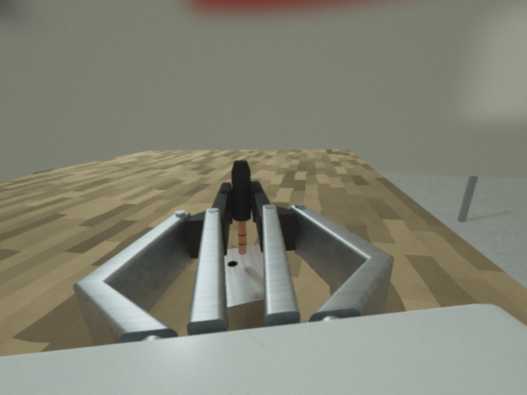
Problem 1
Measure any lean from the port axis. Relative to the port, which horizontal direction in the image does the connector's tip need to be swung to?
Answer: Right
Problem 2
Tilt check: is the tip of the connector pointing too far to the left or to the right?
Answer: left
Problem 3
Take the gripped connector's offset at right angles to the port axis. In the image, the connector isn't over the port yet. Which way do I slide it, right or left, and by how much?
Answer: Left, 8.3 mm
